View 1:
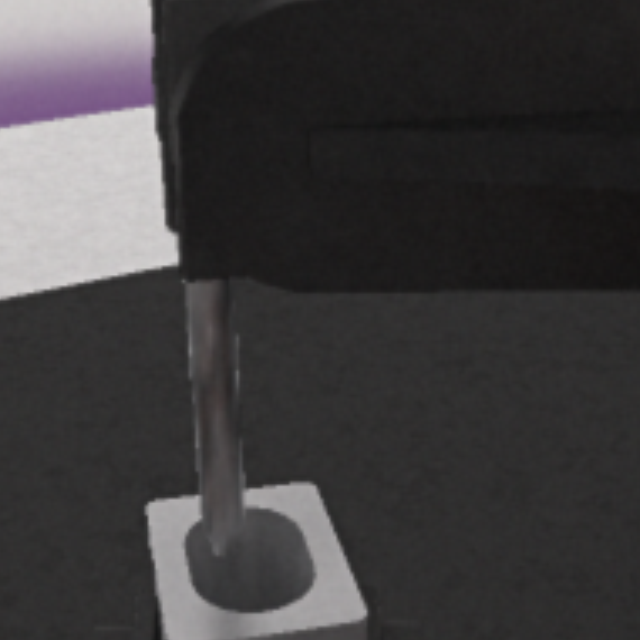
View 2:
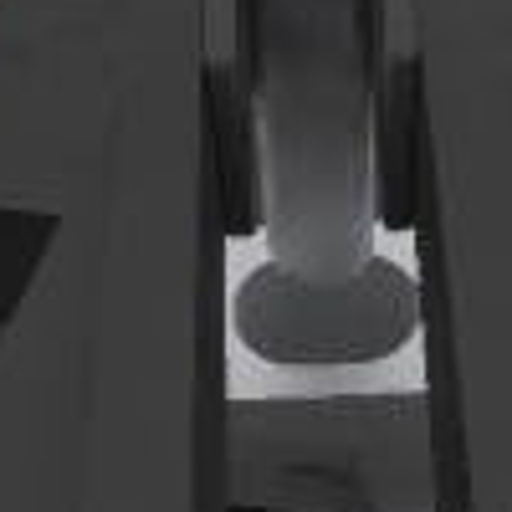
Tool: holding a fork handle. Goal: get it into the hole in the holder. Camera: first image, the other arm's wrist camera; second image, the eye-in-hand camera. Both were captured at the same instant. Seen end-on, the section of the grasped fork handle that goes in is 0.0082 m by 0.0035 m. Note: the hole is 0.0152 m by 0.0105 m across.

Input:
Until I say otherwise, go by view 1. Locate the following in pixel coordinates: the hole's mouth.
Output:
(248, 556)
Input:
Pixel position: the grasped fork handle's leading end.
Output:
(225, 539)
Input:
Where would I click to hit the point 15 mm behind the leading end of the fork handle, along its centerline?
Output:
(215, 382)
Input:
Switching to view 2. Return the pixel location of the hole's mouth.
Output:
(326, 308)
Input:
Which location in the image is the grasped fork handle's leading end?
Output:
(321, 274)
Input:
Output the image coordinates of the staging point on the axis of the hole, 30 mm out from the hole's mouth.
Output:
(318, 98)
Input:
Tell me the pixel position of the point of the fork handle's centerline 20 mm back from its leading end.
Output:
(315, 138)
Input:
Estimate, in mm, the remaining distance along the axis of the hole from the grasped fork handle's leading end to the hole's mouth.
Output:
2.3 mm
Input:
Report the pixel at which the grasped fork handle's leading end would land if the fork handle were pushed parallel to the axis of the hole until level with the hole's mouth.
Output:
(322, 288)
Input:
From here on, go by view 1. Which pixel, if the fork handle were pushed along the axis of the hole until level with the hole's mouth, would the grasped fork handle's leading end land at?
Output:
(226, 561)
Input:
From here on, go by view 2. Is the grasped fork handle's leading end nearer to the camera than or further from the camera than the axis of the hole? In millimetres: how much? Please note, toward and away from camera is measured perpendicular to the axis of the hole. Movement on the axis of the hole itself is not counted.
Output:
1.9 mm further
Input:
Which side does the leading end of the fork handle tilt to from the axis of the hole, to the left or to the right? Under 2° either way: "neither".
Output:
neither
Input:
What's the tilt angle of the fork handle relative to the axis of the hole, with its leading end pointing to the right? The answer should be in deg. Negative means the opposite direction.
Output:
0
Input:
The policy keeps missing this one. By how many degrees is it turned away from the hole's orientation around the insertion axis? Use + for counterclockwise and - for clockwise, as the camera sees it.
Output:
-7°
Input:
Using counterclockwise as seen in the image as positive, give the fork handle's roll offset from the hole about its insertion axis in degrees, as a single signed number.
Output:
-7
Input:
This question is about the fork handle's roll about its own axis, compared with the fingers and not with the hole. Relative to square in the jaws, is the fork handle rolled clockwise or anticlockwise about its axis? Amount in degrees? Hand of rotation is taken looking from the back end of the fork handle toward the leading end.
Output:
7° clockwise
